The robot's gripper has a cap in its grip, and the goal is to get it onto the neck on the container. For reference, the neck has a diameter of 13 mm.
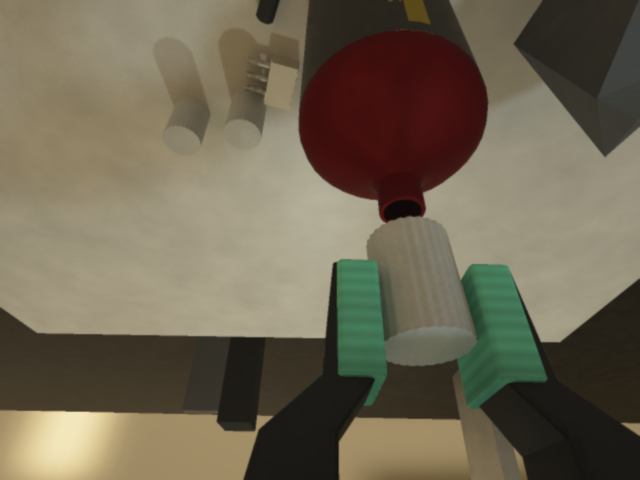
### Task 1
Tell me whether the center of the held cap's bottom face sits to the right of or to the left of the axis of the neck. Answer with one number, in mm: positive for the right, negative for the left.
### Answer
0
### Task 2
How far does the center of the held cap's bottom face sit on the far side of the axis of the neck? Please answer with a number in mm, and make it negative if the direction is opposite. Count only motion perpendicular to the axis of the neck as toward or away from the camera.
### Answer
-3
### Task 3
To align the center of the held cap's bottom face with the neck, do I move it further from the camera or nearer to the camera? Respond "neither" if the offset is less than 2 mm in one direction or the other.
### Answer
Further
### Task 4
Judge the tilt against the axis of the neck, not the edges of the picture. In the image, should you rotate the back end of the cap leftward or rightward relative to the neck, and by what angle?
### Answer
Leftward, 2°
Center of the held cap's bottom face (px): [406, 243]
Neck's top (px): [402, 212]
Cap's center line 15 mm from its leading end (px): [416, 294]
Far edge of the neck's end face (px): [404, 226]
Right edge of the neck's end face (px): [426, 208]
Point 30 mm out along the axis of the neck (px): [416, 308]
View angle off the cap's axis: 53 degrees
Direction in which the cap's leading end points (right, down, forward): [-0.02, -0.78, 0.62]
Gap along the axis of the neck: 13 mm
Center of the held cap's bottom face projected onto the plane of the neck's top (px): [400, 204]
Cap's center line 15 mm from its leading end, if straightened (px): [413, 295]
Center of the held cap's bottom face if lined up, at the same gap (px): [407, 250]
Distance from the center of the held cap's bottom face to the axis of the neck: 3 mm
